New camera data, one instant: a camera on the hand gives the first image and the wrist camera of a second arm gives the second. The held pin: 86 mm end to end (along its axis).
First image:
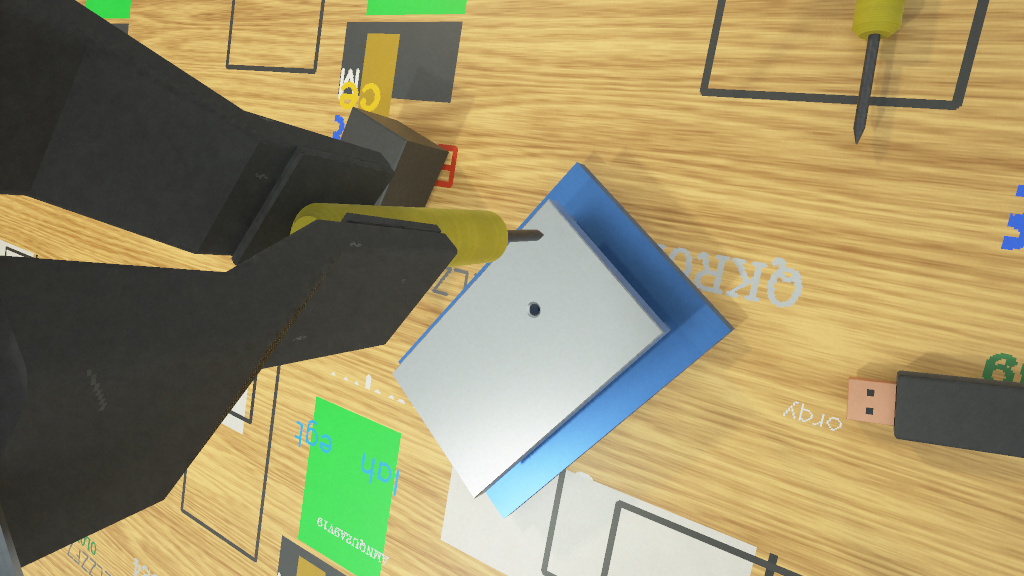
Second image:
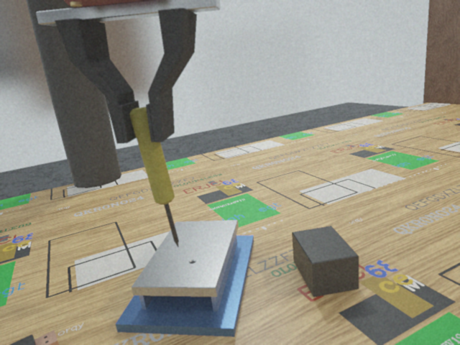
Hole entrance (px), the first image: [533, 309]
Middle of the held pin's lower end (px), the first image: [543, 234]
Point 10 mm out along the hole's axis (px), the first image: [518, 311]
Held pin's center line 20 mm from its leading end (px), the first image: [509, 236]
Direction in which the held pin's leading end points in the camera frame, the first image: [0.45, -0.09, 0.89]
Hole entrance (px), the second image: [192, 261]
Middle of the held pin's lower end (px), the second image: [178, 247]
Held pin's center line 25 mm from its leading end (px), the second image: [167, 210]
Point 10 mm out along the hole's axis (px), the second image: [190, 249]
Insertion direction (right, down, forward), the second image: [0.11, 0.95, 0.31]
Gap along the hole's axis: 3.0 cm
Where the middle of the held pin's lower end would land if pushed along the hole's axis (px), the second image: [185, 288]
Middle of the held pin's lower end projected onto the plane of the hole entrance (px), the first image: [586, 239]
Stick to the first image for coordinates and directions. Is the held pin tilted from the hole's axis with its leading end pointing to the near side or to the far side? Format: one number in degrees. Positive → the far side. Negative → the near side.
3.5
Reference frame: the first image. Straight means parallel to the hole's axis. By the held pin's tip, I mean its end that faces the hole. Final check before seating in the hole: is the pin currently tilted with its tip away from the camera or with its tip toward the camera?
It is tilted with its tip 3.5° away from the camera.
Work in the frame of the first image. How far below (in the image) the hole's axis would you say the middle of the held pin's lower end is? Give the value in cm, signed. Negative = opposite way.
-2.3
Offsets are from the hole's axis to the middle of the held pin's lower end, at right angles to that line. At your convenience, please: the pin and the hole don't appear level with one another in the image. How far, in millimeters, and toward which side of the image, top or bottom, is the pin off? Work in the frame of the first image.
Toward the top, 23 mm
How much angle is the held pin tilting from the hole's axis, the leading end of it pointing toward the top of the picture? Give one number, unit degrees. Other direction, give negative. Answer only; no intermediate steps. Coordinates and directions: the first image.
3.6
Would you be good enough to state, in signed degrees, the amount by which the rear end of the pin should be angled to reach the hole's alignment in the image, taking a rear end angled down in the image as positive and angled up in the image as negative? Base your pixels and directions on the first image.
-3.6°
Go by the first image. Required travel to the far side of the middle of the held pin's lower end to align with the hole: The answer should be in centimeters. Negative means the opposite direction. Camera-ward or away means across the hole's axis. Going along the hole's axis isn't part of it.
2.0
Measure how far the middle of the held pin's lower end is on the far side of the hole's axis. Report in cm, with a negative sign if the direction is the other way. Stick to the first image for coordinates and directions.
-2.0
